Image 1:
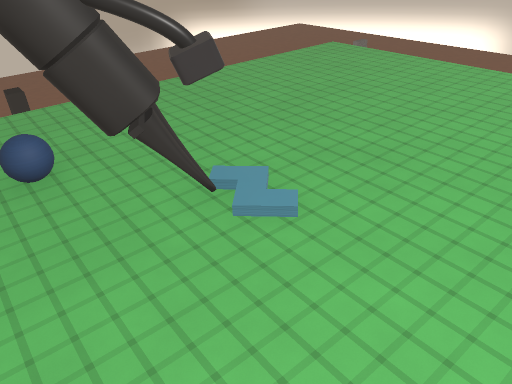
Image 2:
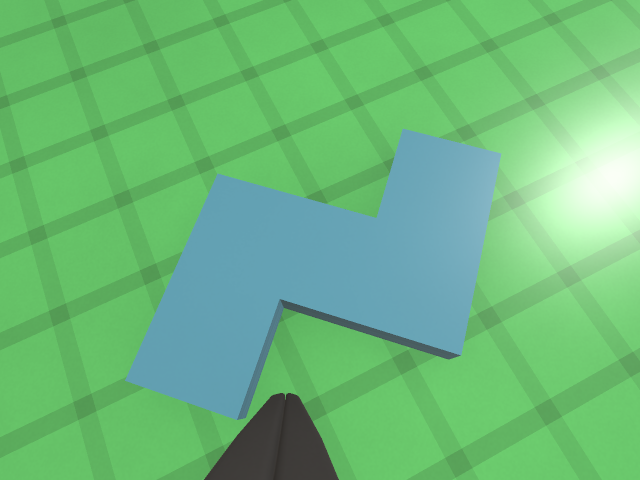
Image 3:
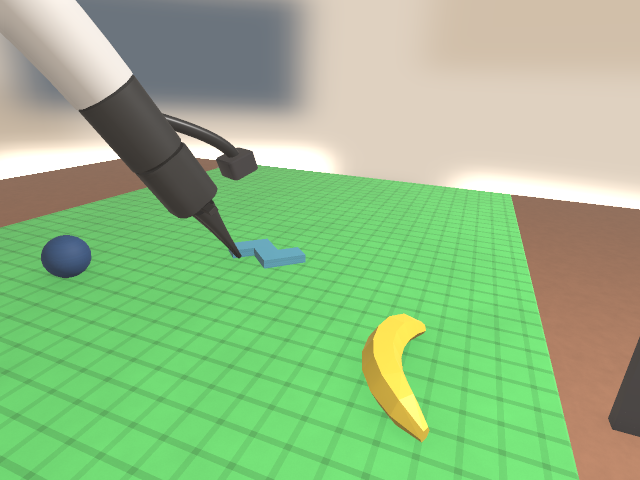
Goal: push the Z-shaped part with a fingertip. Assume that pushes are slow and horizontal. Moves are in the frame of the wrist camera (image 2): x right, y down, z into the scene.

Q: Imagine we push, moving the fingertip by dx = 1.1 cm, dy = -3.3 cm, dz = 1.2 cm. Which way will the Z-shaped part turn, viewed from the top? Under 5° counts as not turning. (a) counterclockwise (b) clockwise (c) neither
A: c

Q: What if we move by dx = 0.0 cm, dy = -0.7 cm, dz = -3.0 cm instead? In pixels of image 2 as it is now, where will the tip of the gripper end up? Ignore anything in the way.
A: (271, 426)
